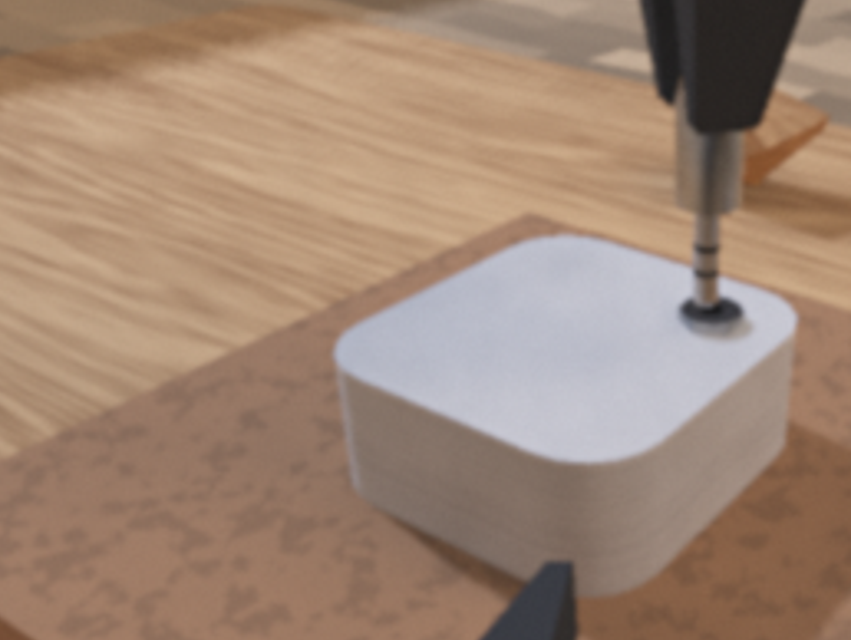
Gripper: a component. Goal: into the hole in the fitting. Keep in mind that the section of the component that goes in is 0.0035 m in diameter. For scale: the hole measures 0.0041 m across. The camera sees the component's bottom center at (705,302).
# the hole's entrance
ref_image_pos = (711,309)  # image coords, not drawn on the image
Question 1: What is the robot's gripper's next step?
Swing the component's tail end 2 degrees towards the camera, pivoting on its bottom. Move the component 0.9 mm right and 16.5 mm away from the camera. Then guide it straight in.
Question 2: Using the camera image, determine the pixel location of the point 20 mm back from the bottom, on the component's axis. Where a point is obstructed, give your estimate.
(709,158)
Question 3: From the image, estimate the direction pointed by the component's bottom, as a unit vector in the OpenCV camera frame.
[-0.03, 0.89, 0.46]
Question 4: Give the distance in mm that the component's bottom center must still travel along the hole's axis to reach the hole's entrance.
9.6 mm
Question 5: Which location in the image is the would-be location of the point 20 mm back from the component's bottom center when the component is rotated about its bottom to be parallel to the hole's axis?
(712,161)
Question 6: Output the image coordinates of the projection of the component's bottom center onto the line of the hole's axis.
(714,251)
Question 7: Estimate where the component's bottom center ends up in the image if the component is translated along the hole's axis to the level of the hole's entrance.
(702,363)
